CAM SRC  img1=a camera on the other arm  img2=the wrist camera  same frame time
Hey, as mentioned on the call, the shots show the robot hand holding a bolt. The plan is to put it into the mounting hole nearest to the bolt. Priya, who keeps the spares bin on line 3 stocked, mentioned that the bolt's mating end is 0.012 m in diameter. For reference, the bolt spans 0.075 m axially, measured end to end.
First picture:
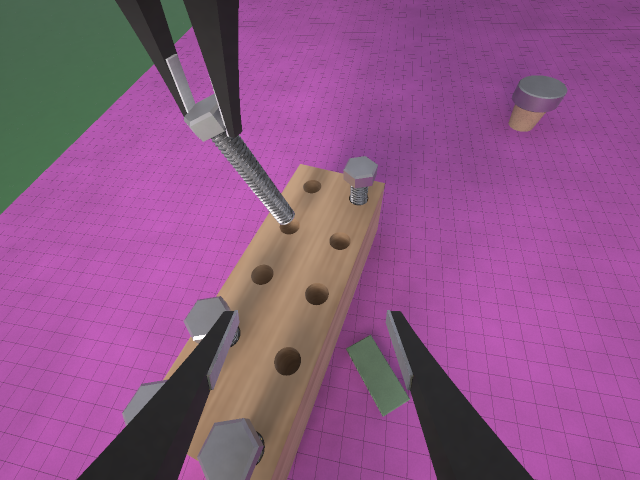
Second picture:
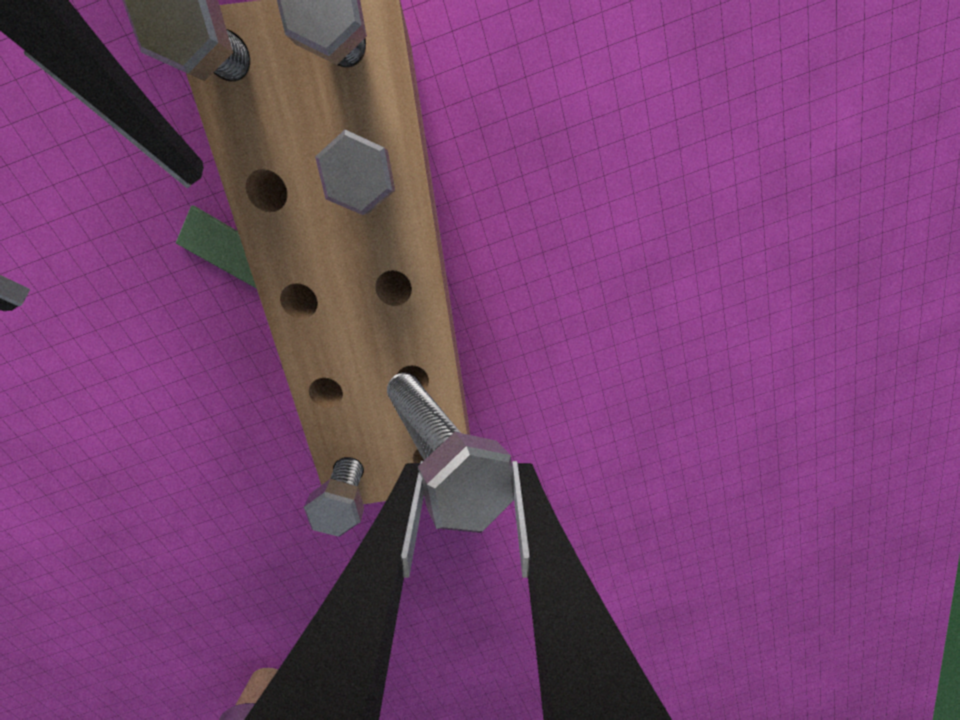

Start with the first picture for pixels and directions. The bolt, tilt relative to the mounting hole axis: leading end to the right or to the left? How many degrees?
right, 17°
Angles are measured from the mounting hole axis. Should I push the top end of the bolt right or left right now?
Right
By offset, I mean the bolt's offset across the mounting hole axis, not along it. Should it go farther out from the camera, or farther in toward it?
Farther out from the camera, 4.1 mm.
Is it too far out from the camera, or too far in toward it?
Too far in toward the camera, 4.1 mm.
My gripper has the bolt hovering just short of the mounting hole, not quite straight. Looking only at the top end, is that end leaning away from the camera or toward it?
Away from the camera.
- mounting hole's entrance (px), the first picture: (289, 226)
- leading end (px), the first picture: (286, 217)
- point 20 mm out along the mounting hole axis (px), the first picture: (284, 206)
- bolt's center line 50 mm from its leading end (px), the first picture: (238, 153)
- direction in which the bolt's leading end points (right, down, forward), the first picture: [0.38, 0.56, 0.74]
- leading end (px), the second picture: (402, 388)
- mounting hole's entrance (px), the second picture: (412, 380)
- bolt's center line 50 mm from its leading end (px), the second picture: (441, 444)
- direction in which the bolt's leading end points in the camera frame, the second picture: [-0.37, -0.24, 0.90]
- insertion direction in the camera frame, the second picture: [-0.07, -0.37, 0.93]
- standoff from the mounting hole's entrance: 13.8 mm
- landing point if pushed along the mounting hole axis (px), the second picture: (405, 373)
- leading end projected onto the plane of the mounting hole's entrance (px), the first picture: (290, 231)
